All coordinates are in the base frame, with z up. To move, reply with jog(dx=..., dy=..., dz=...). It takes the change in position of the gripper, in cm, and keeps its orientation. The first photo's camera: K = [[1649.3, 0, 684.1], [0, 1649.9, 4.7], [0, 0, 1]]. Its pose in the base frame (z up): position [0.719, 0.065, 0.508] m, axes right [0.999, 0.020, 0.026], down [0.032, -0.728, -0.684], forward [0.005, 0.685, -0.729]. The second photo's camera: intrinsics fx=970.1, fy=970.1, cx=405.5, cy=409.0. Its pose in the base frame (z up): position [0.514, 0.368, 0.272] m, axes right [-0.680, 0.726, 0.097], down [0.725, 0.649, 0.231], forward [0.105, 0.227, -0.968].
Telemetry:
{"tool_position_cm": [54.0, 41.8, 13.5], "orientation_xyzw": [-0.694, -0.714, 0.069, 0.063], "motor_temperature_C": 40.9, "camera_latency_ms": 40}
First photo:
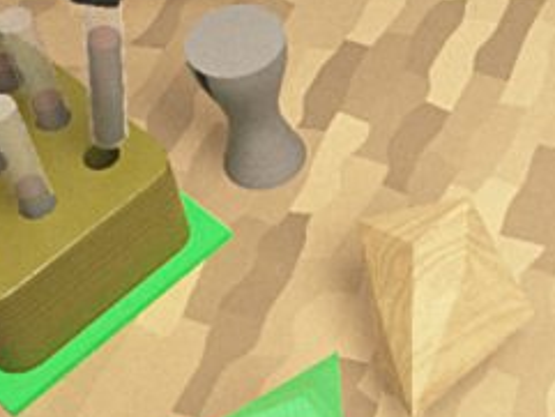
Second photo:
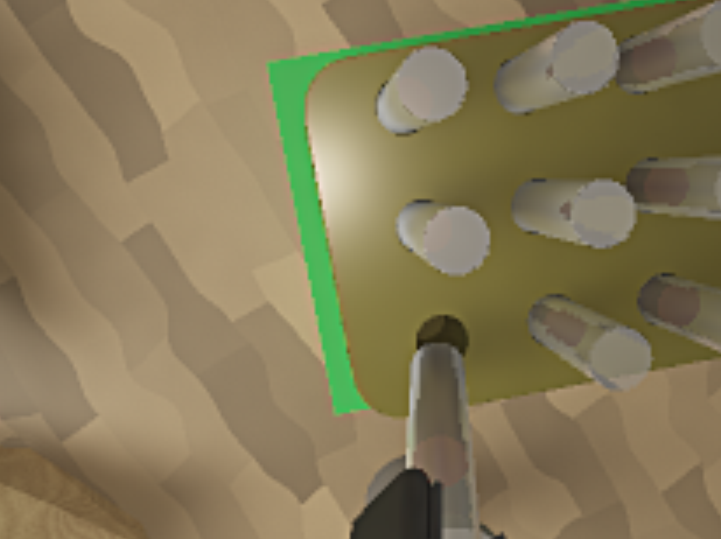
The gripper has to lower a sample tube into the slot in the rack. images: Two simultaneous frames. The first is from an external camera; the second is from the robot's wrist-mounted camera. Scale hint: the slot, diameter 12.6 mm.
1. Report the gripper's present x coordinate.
54.0
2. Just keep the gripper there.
jog(dx=0.0, dy=0.0, dz=0.0)
